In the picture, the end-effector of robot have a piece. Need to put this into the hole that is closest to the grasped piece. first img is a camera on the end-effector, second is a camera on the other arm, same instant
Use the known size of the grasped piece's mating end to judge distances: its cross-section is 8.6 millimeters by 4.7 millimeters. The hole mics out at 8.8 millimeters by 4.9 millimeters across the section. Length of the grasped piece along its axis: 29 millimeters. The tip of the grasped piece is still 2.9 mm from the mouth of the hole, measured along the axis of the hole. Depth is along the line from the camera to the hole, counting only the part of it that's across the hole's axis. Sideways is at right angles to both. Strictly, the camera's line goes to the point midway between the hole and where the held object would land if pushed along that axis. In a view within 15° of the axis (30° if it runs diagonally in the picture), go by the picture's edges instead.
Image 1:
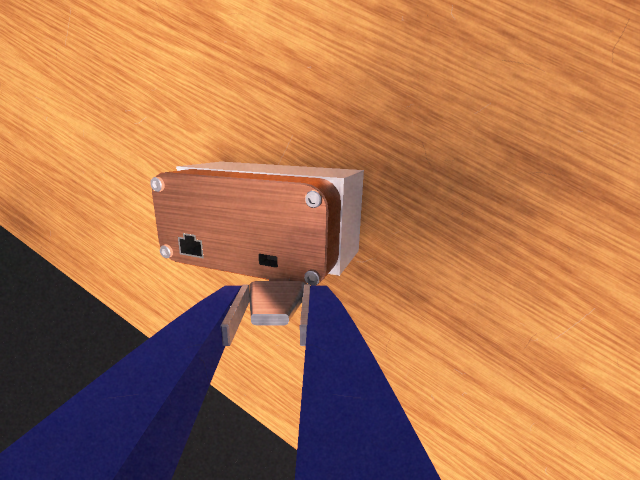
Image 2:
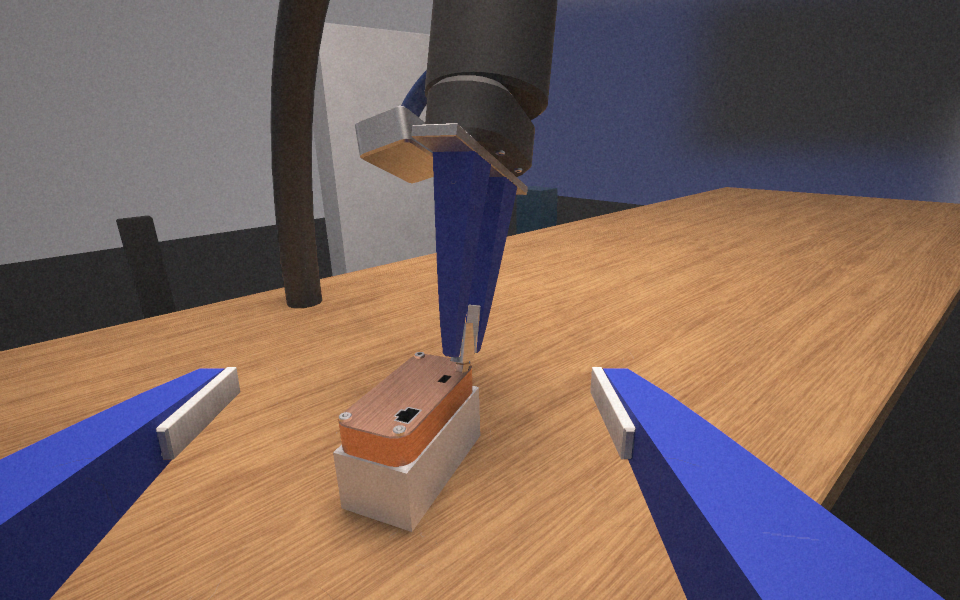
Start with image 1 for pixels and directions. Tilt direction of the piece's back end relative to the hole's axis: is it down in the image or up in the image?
down
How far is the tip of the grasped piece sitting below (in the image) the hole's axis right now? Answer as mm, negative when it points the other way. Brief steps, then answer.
Tip at x=280, y=283, hole at x=268, y=260
Gap along the axis ≈ 2.9 mm
Pushed straight in, it lands at x=283, y=280
Its miss has a component of 24.9 px down in the image
Scale that way ≈ 2.35 px/mm
Offset = 24.9 / 2.35 = 10.6 mm
Answer: 10.6
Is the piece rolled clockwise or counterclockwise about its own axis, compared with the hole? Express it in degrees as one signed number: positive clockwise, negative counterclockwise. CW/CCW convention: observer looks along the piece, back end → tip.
-2
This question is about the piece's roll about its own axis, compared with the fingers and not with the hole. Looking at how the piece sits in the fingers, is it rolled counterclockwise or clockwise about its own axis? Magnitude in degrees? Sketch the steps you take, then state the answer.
Across its tip, its midline runs from x=270, y=283 to x=289, y=283
Square in the fingers, that would run from x=270, y=283 to x=289, y=283
So it's rolled about 0°
Answer: 0°
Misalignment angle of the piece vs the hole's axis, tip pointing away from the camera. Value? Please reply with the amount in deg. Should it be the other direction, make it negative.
16
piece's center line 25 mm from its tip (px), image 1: x=271, y=313
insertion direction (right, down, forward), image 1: [0.35, -0.28, 0.89]
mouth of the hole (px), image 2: x=444, y=378
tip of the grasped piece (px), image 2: x=461, y=371
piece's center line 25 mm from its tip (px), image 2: x=465, y=329
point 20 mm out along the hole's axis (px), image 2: x=442, y=347
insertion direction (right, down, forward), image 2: [0.03, 0.94, 0.34]
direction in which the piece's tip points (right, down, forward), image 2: [-0.09, 1.00, 0.01]
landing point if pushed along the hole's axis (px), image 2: x=461, y=375
